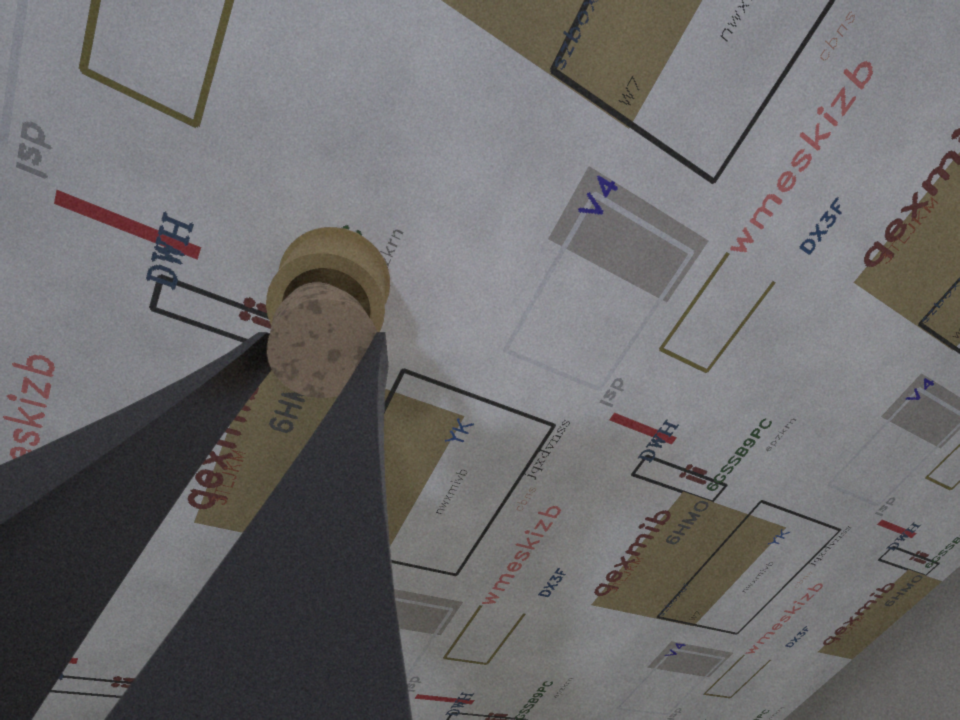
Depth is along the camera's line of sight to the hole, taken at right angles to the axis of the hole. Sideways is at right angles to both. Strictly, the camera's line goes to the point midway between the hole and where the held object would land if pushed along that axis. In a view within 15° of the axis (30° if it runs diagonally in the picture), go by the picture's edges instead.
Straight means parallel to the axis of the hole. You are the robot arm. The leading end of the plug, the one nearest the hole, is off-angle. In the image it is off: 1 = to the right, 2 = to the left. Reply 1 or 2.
2

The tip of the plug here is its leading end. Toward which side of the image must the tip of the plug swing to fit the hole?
Right

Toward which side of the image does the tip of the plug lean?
Left

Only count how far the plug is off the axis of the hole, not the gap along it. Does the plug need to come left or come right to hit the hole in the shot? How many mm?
Right, 2 mm
